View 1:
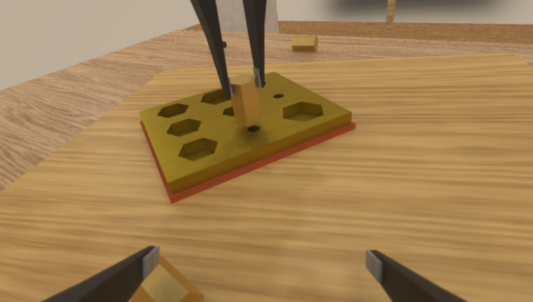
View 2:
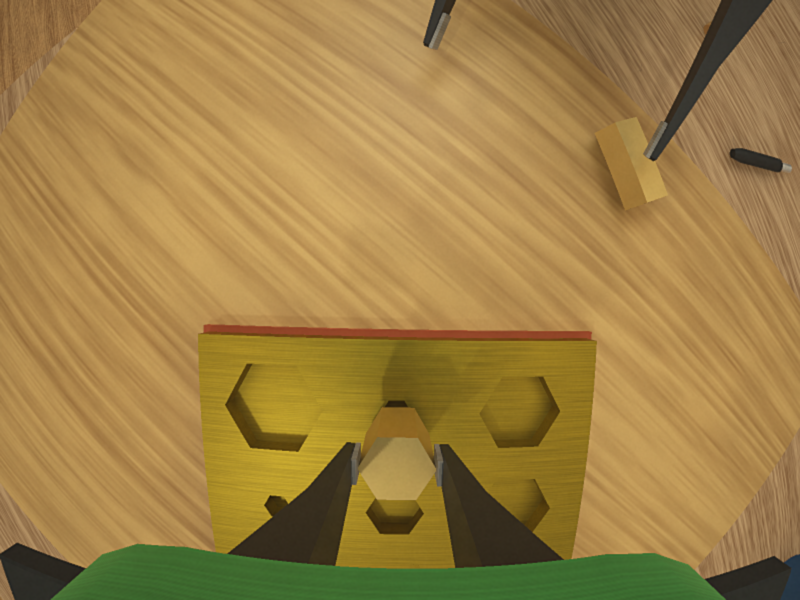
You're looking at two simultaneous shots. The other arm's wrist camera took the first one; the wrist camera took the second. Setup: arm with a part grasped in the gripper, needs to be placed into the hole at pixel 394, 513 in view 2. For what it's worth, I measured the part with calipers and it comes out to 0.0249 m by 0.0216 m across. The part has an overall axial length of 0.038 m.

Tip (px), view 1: [248, 119]
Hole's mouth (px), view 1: [233, 110]
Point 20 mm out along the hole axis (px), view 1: [230, 92]
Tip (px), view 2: [397, 433]
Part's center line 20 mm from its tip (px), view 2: [397, 450]
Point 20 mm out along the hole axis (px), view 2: [394, 536]
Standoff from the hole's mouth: 6.7 mm
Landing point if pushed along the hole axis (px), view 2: [397, 428]
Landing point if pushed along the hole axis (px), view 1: [249, 126]
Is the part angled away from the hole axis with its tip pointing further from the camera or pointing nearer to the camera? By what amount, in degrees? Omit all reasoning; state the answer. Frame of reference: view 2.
0°
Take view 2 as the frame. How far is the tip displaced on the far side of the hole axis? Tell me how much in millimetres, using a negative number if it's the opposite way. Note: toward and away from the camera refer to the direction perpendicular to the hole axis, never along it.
-39.2
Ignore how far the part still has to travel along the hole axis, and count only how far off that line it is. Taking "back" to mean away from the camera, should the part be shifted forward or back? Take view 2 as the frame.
back
